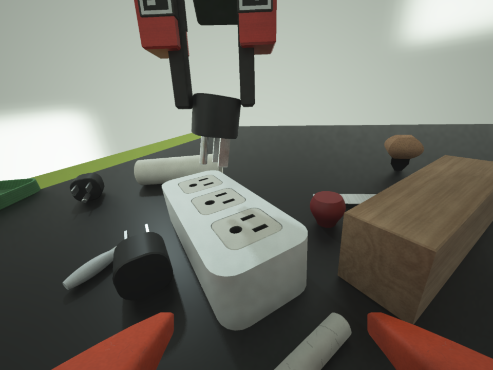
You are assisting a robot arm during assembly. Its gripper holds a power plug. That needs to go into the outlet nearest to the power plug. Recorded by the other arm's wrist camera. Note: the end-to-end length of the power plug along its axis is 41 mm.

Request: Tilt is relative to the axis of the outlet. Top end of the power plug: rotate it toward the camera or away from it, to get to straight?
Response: Toward

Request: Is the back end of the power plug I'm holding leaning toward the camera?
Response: No.

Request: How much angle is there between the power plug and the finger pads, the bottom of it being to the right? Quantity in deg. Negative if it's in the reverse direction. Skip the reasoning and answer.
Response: -9

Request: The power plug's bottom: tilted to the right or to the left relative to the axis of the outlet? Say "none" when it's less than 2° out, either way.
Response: Left

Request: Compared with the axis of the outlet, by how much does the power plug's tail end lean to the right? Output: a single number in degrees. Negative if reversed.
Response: 13

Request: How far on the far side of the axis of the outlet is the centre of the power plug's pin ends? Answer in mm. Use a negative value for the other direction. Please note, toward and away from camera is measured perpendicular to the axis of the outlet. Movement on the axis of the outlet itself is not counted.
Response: 4.8

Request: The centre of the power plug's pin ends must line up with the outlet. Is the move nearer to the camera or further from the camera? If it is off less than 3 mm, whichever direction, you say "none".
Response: Nearer

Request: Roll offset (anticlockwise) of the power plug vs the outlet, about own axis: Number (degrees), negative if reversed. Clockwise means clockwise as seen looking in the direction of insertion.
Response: -5

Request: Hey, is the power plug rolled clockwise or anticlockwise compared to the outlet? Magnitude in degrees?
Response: 5° clockwise
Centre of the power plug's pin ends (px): (212, 164)
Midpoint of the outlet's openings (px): (217, 199)
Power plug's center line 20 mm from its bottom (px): (214, 133)
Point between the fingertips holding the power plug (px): (216, 108)
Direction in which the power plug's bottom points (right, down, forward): [-0.12, 0.95, 0.29]
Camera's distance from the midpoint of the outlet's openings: 14.6 cm
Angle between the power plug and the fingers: 9°
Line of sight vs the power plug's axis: 77°
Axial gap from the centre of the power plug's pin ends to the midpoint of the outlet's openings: 23.8 mm
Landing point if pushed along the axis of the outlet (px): (217, 197)
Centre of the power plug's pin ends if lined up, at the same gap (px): (212, 166)
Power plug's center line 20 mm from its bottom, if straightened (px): (207, 133)
